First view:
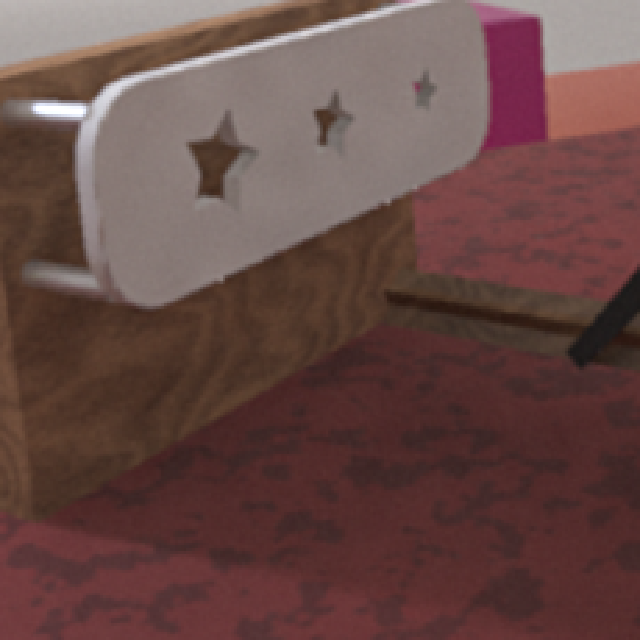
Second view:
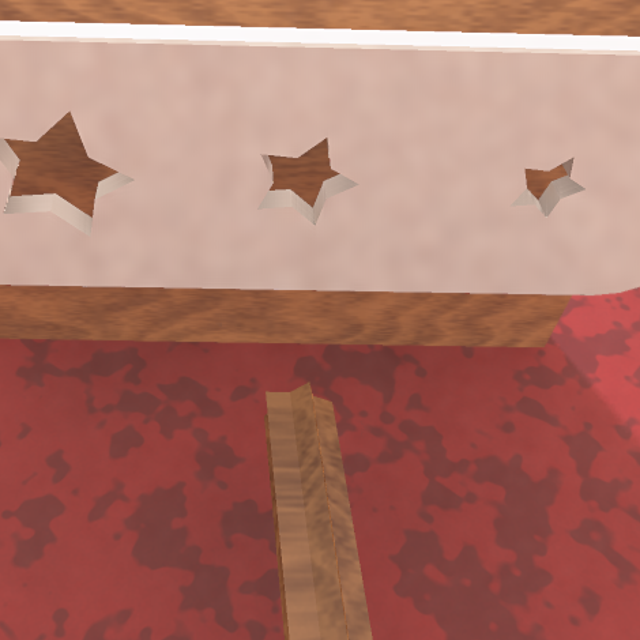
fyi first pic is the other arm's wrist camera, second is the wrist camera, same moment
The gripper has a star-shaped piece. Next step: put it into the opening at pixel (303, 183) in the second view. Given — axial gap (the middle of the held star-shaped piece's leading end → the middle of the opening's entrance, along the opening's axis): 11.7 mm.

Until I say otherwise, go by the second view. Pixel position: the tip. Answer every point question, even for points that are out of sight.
(295, 403)

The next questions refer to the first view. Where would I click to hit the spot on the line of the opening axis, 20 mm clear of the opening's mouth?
(412, 130)

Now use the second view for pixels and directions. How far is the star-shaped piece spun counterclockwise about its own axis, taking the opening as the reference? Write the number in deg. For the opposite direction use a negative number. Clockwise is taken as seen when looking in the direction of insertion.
1

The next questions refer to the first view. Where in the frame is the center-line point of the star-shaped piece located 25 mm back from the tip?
(503, 316)

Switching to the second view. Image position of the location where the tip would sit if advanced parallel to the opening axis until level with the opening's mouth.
(291, 352)

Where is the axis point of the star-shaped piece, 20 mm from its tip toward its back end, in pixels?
(308, 510)

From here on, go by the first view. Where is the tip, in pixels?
(396, 298)

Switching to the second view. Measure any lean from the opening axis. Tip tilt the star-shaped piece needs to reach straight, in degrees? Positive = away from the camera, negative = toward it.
+3°

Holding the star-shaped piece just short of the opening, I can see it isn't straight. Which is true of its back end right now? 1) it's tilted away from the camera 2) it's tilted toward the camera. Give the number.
1

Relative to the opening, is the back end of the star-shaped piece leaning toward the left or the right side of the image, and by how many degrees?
Toward the right side, 2 degrees

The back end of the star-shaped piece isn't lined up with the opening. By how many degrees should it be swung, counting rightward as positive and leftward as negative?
-2°

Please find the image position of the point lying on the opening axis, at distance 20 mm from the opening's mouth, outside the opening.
(314, 277)

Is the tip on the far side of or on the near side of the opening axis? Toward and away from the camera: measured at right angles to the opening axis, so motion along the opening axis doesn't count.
Far side

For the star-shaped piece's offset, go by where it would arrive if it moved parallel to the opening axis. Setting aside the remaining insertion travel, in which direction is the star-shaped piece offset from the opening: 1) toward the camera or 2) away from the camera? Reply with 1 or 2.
2

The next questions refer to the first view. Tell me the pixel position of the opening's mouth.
(333, 125)

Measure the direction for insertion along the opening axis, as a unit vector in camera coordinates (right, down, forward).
[-0.80, -0.04, 0.60]

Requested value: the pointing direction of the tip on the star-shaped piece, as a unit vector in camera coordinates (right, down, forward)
[-0.83, -0.07, 0.55]

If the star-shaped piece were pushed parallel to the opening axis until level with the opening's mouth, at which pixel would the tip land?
(352, 291)

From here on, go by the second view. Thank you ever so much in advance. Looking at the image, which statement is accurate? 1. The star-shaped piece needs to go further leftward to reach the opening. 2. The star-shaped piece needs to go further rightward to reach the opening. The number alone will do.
2

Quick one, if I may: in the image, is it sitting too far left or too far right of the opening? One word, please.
left

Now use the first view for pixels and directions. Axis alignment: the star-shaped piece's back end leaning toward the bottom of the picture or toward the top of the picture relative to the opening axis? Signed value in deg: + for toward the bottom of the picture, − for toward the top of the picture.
1
